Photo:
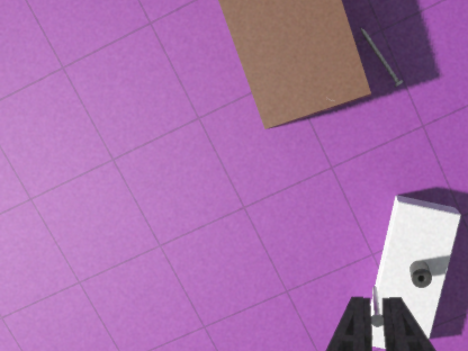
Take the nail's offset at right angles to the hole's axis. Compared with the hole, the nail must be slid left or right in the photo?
Right

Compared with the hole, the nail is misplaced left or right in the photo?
Left
